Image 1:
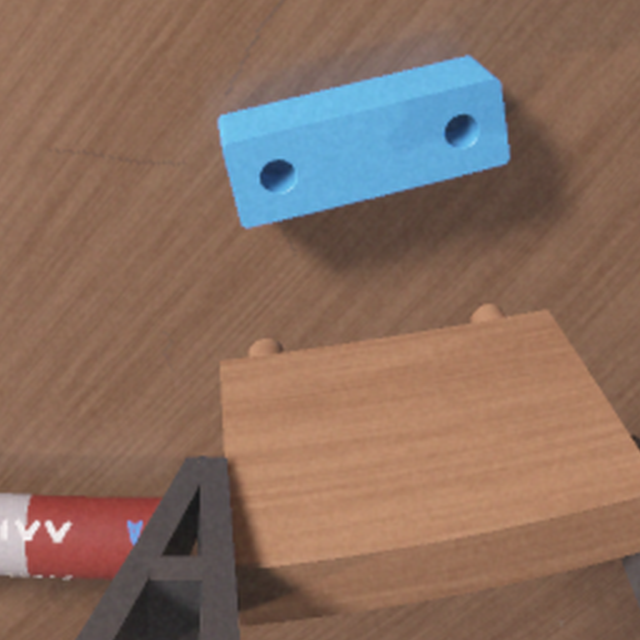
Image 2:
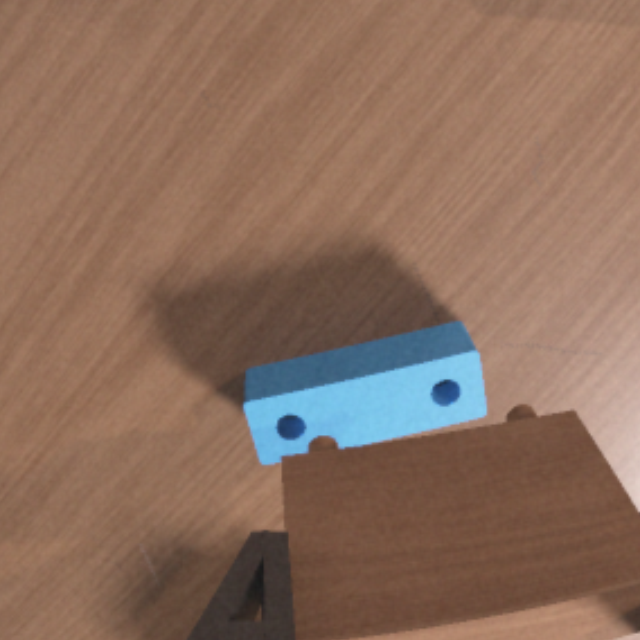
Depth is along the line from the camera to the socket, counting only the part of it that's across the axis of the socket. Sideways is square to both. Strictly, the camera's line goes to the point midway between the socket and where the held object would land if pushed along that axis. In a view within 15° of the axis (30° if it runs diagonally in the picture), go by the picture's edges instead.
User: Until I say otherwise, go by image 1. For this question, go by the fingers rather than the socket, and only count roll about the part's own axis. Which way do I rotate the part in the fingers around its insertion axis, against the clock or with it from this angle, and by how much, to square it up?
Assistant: With the clock, 9°
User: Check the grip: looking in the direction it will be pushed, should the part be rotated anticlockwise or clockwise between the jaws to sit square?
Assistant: It should be rotated clockwise between the jaws.
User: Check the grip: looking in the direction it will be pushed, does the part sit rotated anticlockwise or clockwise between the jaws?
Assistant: It sits rotated anticlockwise between the jaws.
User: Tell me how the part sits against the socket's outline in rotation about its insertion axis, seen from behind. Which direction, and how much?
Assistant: Clockwise, 6 degrees
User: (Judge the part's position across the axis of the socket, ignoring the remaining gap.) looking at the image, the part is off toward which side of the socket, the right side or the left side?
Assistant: the left side
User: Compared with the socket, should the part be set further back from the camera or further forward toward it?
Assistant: Further forward
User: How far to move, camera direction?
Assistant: 11.0 mm toward the camera.
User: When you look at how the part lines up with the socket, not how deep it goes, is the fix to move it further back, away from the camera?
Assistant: No
